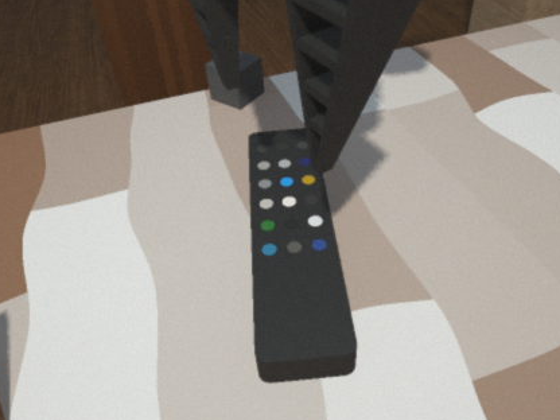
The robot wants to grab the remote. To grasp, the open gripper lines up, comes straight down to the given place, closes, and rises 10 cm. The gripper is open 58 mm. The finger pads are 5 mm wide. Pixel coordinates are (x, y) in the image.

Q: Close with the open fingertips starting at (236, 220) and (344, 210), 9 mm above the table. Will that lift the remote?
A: Yes
